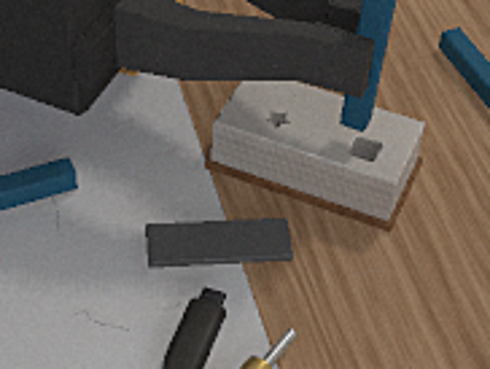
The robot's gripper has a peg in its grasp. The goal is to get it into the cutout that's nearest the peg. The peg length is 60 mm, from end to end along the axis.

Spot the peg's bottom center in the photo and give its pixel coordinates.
[355, 120]
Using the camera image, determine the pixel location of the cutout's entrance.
[365, 148]
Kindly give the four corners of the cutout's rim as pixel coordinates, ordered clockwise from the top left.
[356, 134], [383, 143], [374, 161], [346, 152]
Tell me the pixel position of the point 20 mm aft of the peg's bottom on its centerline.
[364, 76]
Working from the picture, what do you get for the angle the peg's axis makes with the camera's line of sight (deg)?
49
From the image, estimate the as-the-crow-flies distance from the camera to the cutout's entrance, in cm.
43.4 cm
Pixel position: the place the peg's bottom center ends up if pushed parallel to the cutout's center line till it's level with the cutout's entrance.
[352, 140]
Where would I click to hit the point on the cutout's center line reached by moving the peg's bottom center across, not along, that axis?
[368, 127]
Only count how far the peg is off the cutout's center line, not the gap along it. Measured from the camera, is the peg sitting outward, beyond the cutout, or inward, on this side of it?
Outward
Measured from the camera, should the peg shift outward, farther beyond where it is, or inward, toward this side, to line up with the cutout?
Inward
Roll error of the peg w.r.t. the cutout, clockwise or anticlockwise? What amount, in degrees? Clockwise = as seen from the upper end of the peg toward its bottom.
Can't tell exactly from this view: somewhere between 22° clockwise and 12° anticlockwise. A closer look or another angle would help.
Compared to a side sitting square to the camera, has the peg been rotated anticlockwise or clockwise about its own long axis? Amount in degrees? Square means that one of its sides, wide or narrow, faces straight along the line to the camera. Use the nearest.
Can't tell exactly from this view: probably between 42° clockwise and 7° clockwise. I'd look again from closer, or from another side.
